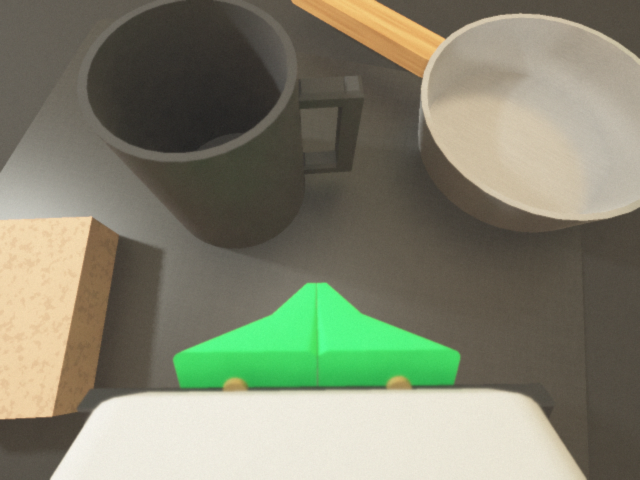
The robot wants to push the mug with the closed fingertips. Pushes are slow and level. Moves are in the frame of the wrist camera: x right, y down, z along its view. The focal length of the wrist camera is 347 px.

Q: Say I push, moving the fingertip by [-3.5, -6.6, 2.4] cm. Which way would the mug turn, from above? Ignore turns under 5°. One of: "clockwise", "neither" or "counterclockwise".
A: neither

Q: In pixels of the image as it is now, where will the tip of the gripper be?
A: [235, 133]

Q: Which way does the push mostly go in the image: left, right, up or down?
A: up

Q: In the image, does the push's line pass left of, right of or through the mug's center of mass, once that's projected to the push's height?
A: Through it

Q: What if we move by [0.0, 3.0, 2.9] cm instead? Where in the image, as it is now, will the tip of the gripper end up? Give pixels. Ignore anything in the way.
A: [317, 356]

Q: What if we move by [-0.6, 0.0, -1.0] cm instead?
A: [299, 303]
